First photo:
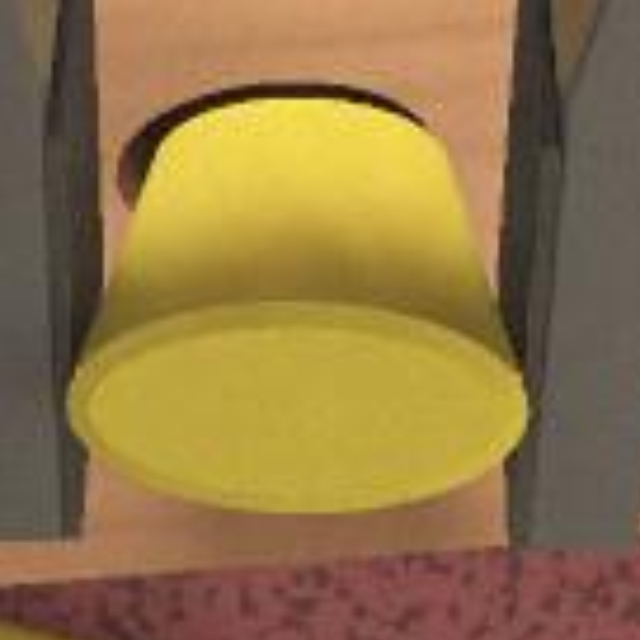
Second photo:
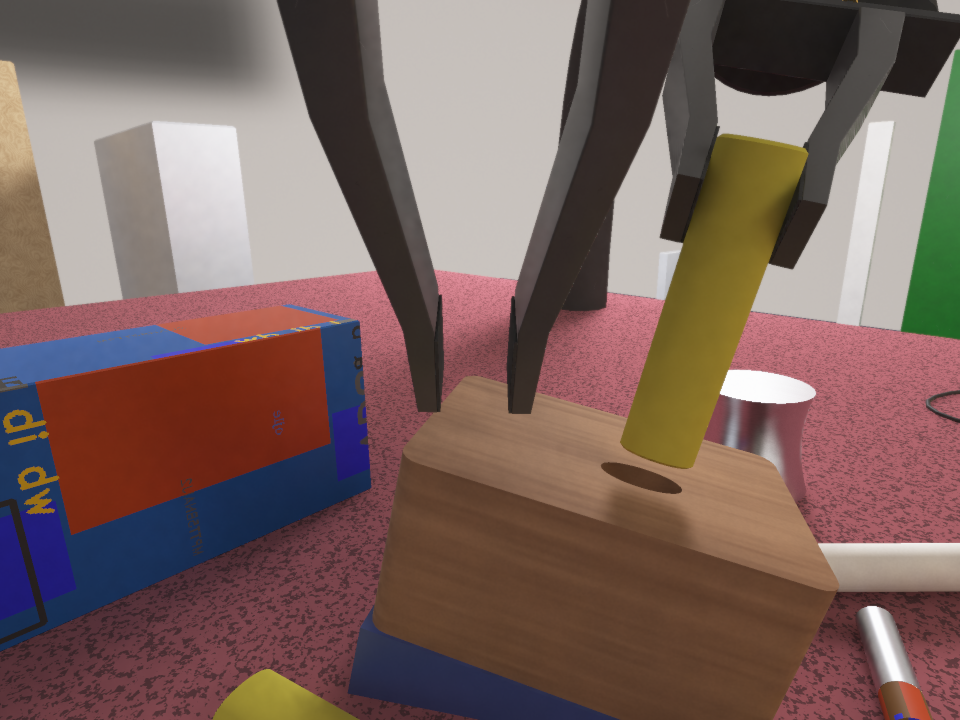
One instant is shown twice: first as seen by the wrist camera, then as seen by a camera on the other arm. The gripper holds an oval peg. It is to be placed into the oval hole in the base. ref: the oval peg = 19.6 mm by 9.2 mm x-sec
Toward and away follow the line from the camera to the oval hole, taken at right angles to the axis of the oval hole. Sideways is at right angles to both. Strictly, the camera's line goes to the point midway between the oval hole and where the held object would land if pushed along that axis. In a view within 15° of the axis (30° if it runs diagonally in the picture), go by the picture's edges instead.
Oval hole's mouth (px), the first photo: [276, 167]
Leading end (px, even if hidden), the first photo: [302, 164]
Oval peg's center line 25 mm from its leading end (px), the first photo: [301, 219]
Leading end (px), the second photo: [655, 456]
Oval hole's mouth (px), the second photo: [640, 477]
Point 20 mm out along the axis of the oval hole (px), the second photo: [663, 411]
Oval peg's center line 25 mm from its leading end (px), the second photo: [684, 371]
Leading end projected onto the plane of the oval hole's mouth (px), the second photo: [647, 478]
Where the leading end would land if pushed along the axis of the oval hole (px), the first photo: [302, 152]

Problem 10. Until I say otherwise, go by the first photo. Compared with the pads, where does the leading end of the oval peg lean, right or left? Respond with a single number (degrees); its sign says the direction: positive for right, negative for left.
0.0

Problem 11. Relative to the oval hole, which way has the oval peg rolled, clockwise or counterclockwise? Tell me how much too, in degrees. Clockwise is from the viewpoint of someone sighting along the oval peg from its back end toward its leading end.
Clockwise, 5.8 deg

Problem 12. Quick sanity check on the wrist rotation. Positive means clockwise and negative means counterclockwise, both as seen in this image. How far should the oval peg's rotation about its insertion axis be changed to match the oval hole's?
-5.8°

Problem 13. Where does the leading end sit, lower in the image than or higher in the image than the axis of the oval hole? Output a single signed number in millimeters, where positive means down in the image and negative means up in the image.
-1

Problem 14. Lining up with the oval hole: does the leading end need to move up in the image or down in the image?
Down

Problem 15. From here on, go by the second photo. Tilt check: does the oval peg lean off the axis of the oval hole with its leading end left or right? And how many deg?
0.0 deg

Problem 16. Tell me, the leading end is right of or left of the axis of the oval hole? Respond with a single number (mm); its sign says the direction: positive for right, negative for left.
2
